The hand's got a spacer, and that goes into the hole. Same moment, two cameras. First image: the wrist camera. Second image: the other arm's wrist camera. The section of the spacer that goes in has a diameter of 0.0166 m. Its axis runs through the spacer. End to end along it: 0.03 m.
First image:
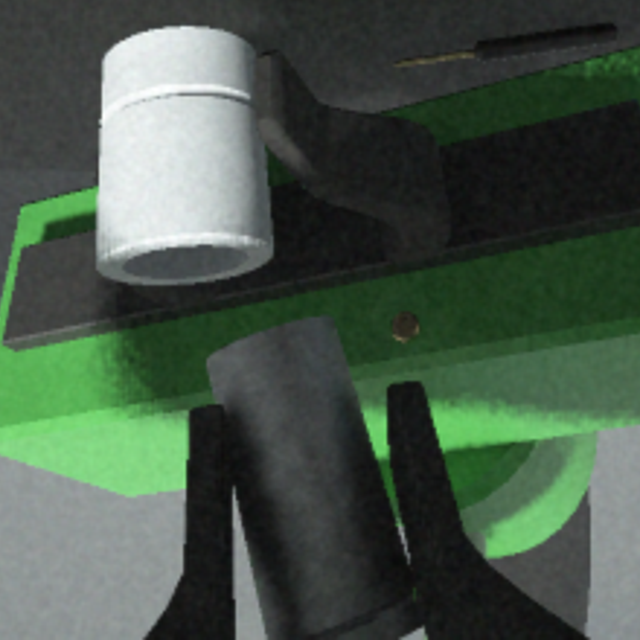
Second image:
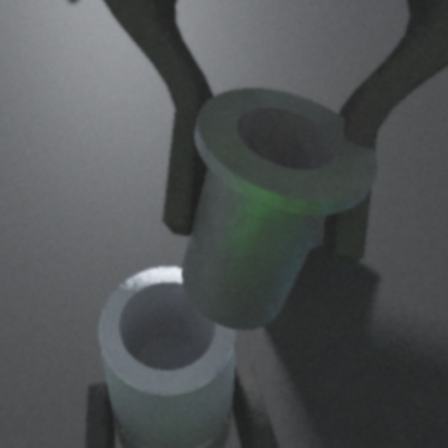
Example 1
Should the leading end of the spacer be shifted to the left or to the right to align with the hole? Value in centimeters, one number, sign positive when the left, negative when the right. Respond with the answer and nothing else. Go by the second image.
1.09

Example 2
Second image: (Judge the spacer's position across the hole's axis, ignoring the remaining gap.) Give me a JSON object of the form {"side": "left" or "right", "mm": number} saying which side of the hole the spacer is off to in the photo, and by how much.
{"side": "right", "mm": 10.9}

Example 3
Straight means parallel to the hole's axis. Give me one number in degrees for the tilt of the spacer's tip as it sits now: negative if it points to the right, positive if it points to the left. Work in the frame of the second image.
+11°

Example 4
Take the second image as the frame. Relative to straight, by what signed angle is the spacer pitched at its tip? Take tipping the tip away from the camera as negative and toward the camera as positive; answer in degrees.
-2°
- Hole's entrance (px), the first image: (186, 263)
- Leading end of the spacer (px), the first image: (270, 341)
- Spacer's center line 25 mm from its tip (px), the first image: (335, 587)
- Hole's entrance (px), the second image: (167, 322)
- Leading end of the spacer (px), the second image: (232, 280)
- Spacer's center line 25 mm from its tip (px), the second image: (275, 163)
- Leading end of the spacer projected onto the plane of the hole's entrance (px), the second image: (230, 323)
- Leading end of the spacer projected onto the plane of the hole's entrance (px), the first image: (263, 249)

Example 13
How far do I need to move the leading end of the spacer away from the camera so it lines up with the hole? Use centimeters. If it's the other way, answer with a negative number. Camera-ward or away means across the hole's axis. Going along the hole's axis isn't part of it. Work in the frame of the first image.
0.31

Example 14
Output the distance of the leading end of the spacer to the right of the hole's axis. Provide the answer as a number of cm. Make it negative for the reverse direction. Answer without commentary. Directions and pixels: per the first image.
1.04

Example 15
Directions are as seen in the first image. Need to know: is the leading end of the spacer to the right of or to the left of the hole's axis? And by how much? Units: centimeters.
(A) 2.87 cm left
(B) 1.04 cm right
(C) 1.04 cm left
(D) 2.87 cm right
B
